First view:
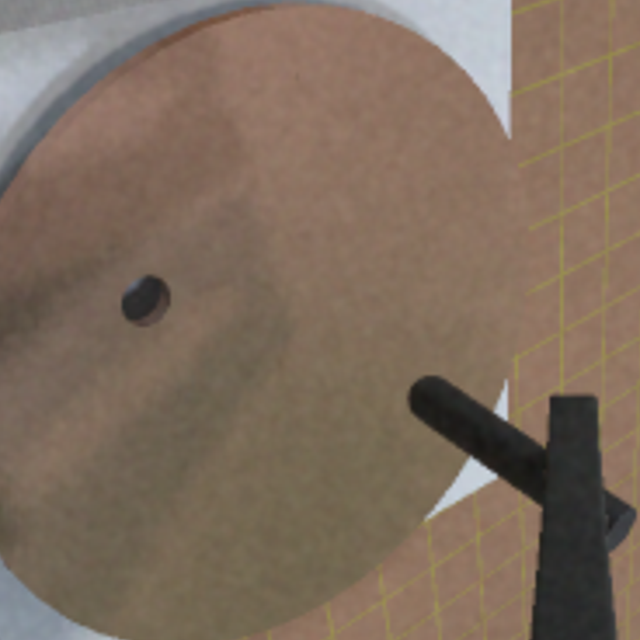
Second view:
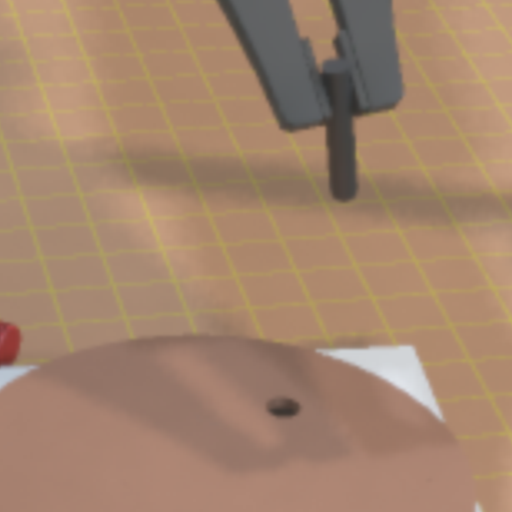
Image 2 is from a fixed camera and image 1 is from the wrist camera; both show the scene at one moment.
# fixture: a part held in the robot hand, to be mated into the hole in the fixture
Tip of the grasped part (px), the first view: [414, 387]
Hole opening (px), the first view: [146, 301]
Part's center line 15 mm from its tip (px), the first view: [524, 463]
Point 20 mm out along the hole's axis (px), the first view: [241, 363]
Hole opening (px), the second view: [282, 407]
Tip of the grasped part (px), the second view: [344, 199]
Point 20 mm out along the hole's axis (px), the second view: [290, 316]
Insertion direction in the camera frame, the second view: [-0.01, 0.78, 0.62]
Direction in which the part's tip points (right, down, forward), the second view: [0.14, 0.72, 0.68]
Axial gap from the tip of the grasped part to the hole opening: 46.0 mm
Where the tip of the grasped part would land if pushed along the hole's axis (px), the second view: [324, 417]
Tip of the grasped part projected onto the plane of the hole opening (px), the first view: [166, 238]
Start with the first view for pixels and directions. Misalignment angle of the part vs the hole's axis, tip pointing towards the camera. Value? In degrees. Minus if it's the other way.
9
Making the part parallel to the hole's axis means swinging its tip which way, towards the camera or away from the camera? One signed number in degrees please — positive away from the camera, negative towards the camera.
9
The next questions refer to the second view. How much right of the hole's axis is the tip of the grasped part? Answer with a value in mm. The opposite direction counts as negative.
7.9
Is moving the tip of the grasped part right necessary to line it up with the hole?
No
